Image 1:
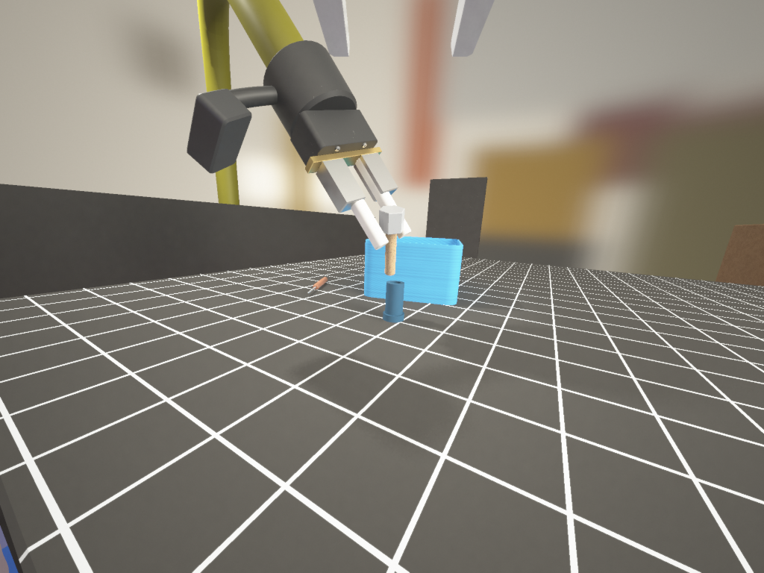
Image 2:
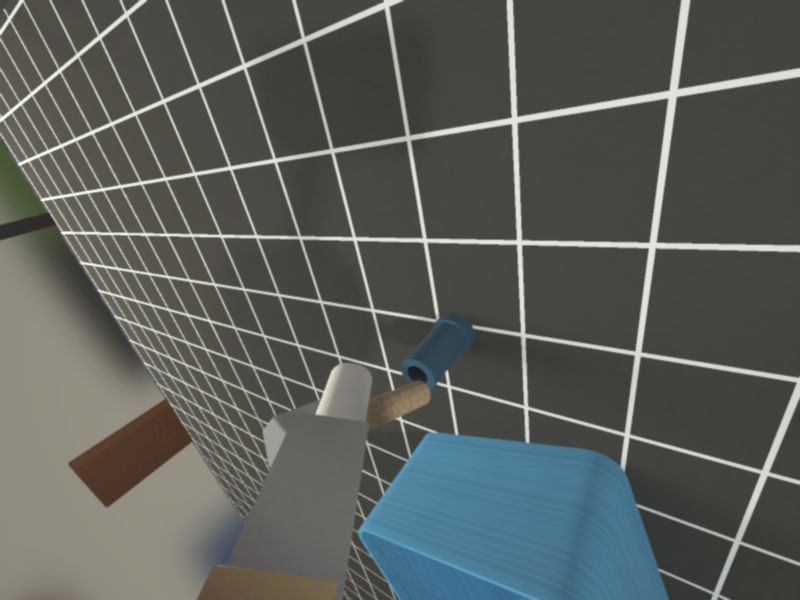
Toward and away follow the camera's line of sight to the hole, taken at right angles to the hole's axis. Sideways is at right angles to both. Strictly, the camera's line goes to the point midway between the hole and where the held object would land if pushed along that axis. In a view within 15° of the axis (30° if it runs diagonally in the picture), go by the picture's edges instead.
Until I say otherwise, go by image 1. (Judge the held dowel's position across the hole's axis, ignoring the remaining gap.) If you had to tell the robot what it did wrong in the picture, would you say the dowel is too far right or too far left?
I'd say it's too far left.
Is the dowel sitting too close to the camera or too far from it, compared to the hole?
Too far
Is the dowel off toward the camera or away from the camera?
away from the camera
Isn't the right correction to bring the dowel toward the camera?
Yes
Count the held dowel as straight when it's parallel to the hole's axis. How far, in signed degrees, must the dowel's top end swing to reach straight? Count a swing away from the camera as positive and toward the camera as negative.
+21.8°
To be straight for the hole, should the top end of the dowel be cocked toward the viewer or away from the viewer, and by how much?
Away from the viewer, 21.8°
